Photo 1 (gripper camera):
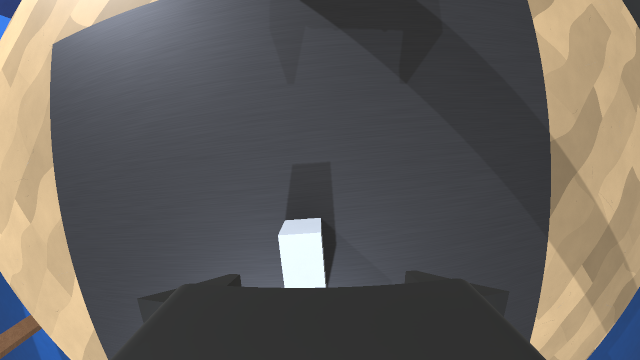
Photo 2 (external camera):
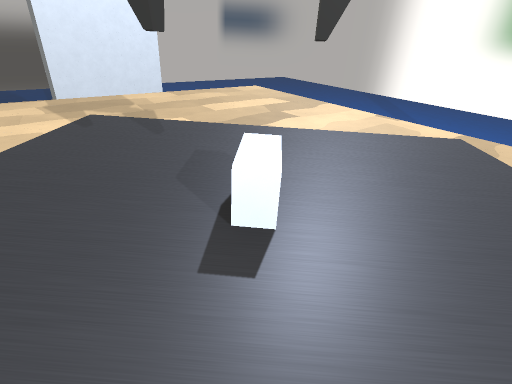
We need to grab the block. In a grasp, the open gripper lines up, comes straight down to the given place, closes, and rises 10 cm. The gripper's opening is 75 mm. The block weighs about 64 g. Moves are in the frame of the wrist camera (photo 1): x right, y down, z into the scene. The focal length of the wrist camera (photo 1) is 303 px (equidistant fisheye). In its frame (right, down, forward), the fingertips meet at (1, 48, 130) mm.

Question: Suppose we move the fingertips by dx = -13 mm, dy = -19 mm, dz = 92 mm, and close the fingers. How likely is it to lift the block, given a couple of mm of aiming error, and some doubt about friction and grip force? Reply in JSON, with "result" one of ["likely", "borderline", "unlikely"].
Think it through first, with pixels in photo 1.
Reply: Open fingertips: (254, 219) and (354, 218)
Their height above the table: 10 mm
Way in: clear.
The fingers overlap it by 30 mm from their tips.
Width at the pads: 27 mm
Once gripped, the pads press on it head-on.
Weight: about 64 g
Center of mass: (305, 267), 31 mm horizontally from the middle of where it's gripped
The pads can hold that.
Answer: {"result": "likely"}
